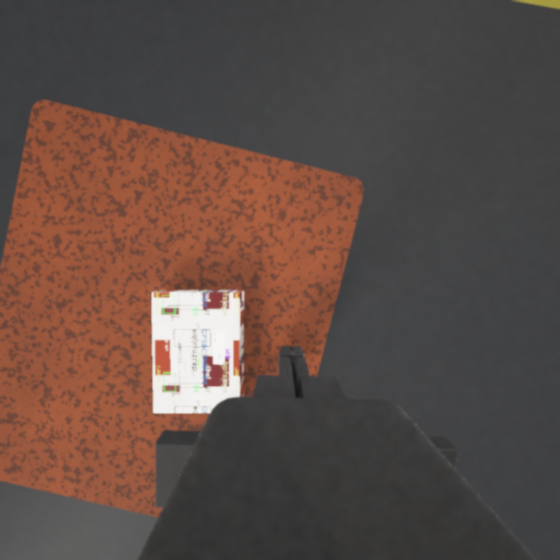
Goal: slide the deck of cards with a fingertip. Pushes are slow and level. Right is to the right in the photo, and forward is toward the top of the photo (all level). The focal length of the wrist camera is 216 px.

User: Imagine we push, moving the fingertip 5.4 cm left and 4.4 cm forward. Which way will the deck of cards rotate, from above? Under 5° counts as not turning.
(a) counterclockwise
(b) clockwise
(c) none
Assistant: a

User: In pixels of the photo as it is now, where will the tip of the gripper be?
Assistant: [217, 301]

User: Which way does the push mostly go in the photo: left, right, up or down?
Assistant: left

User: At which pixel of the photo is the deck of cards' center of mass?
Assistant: [200, 349]

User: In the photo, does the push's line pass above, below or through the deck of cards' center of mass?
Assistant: Above it

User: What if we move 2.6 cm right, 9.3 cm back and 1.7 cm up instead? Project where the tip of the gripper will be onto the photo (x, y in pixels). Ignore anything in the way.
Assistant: [330, 504]
